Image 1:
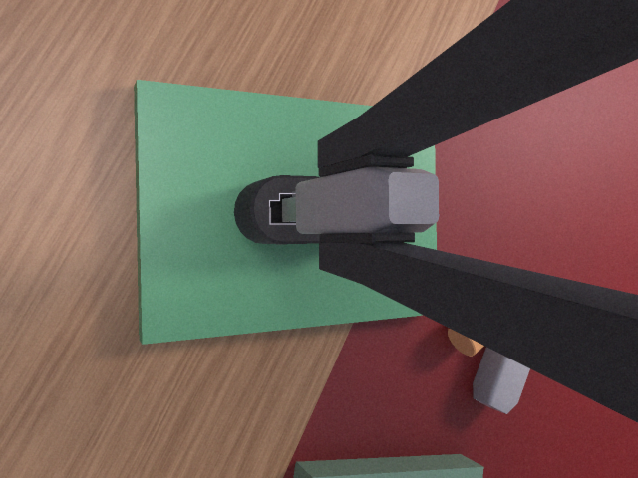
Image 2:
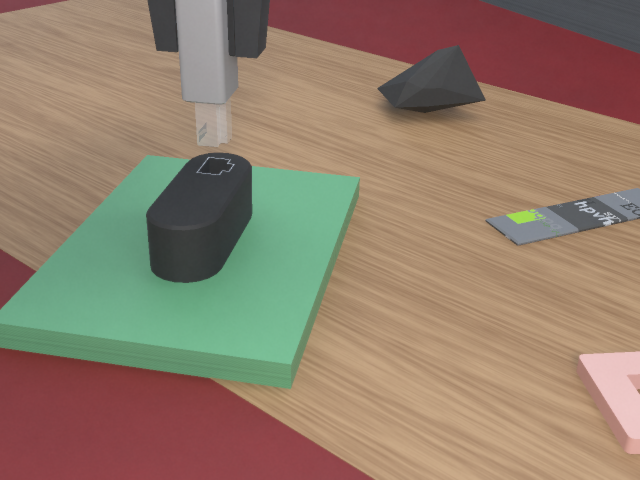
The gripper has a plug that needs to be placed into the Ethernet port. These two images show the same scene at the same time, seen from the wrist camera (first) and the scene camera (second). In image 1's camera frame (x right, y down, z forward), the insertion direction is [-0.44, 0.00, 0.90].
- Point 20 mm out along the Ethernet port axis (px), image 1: (316, 208)
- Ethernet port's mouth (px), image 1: (288, 212)
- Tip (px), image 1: (299, 210)
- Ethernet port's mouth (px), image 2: (214, 166)
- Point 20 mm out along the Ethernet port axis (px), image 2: (211, 106)
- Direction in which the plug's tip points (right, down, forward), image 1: [-0.46, 0.00, 0.89]
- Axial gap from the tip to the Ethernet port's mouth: 9 mm

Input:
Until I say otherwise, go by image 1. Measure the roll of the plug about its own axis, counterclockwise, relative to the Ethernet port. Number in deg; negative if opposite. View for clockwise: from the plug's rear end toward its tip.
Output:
0
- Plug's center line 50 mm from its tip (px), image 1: (399, 200)
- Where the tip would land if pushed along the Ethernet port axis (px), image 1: (288, 212)
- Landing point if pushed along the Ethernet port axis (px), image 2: (214, 165)
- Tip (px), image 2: (213, 139)
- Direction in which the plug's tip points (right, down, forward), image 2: [-0.01, 0.87, 0.50]

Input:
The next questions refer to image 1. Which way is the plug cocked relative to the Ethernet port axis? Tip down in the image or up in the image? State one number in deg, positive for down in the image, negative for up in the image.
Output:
-1

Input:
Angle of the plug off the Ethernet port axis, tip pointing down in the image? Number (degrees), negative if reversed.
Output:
-1
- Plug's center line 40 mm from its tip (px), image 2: (206, 13)

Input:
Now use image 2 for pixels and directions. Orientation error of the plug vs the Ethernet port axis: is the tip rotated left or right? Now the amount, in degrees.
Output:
Right, 1°

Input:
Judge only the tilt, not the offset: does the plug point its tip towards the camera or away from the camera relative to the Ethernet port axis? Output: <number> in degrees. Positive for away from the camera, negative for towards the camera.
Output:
1
